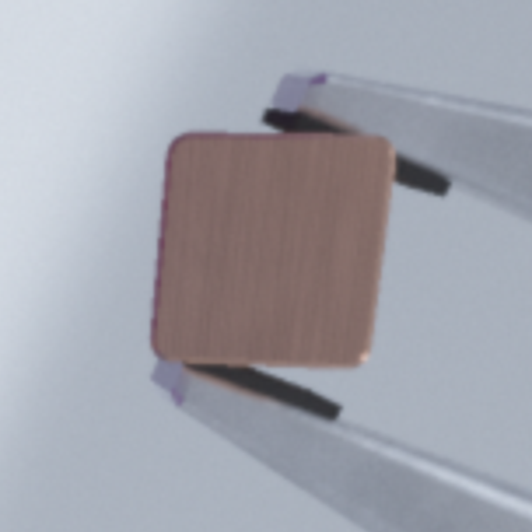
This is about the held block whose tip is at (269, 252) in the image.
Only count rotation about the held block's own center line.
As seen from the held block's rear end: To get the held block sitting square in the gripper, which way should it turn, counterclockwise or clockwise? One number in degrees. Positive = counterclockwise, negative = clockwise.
19
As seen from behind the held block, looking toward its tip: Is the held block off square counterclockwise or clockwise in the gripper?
Clockwise
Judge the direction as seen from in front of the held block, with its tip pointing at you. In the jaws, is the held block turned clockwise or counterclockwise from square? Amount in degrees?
19° counterclockwise
